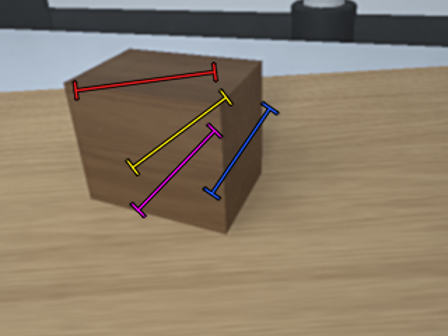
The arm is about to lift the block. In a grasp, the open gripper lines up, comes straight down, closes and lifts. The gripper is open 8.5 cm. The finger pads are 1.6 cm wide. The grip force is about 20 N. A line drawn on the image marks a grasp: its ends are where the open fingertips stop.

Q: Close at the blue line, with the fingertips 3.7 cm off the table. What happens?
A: It's held firmly, and lifts cleanly.
